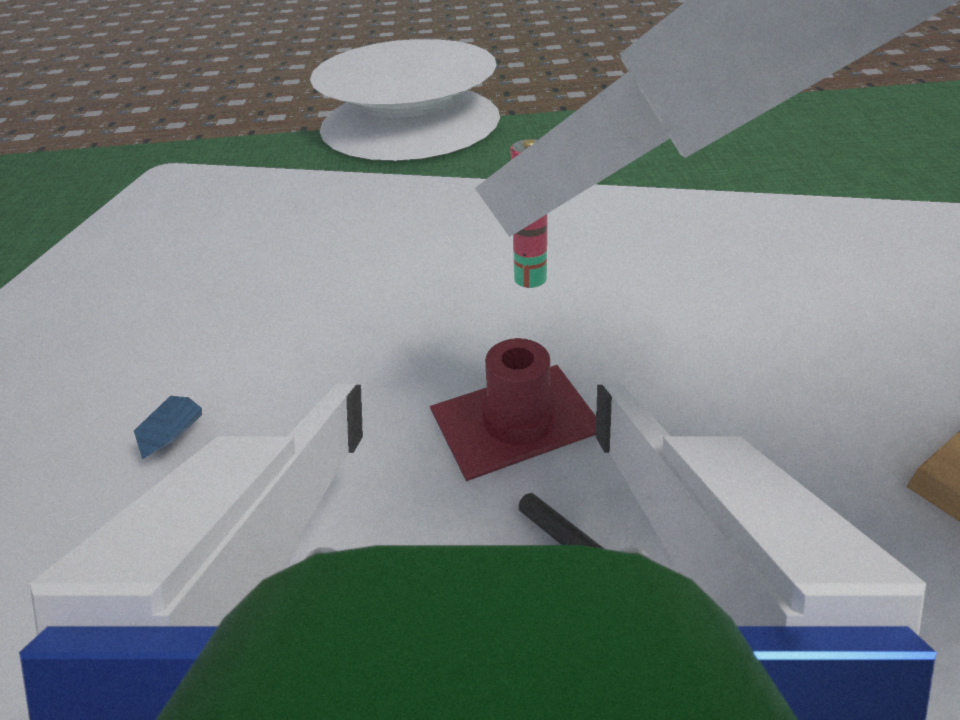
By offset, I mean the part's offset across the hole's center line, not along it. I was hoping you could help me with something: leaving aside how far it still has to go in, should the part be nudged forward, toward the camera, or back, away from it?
forward
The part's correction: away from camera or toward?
Toward the camera.
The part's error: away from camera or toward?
Away from the camera.
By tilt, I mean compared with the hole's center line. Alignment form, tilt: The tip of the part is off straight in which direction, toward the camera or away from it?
The tip is off straight by 1.9° toward the camera.
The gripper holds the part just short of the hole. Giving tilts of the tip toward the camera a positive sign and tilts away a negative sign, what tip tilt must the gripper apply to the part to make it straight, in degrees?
-1.9°
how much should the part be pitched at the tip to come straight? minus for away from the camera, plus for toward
-1.9°
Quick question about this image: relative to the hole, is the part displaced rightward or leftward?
It's displaced rightward.
